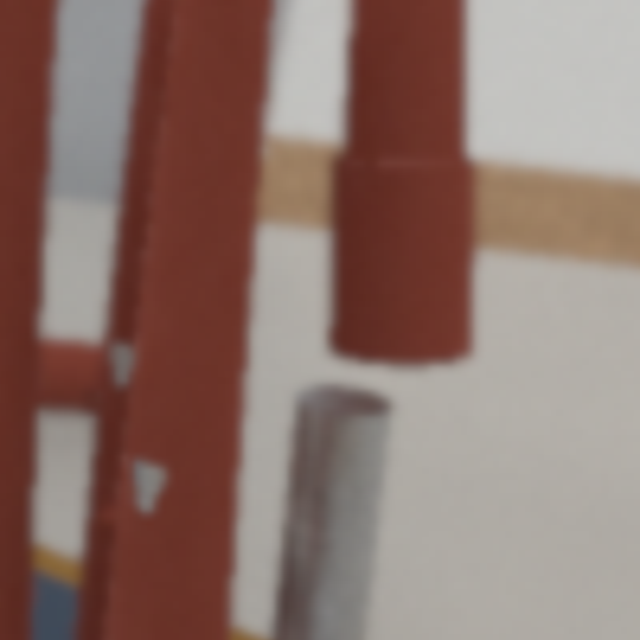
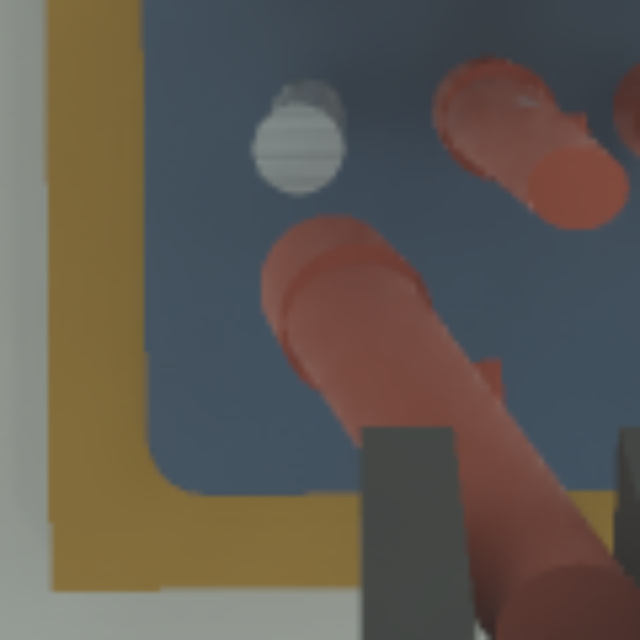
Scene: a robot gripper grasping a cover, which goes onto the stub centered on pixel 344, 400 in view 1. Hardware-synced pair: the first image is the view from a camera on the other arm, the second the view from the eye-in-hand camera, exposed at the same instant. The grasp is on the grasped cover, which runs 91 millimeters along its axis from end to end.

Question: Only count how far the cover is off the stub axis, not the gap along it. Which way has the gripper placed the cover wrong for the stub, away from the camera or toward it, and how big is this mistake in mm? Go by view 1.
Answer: Away from the camera, 11.9 mm.
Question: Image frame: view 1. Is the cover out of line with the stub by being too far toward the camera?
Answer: No
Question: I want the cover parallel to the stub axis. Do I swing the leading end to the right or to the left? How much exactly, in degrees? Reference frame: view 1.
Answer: 5° left
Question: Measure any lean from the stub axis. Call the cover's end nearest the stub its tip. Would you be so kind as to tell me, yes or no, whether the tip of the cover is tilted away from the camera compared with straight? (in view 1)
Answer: No
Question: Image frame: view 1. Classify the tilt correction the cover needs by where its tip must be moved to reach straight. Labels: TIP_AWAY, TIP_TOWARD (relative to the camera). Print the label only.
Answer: TIP_AWAY
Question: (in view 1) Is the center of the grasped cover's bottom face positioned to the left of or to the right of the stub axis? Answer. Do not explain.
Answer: Right
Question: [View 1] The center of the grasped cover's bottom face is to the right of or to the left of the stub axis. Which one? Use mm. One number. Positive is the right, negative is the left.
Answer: 4.3
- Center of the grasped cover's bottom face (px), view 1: (400, 353)
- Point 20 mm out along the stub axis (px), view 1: (370, 168)
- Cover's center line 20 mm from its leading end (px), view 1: (405, 130)
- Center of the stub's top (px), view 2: (298, 149)
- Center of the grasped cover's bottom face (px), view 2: (330, 285)
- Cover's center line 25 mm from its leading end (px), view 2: (369, 340)
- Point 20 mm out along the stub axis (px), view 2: (293, 168)
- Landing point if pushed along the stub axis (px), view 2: (330, 283)
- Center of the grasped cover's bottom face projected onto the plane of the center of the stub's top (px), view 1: (398, 365)
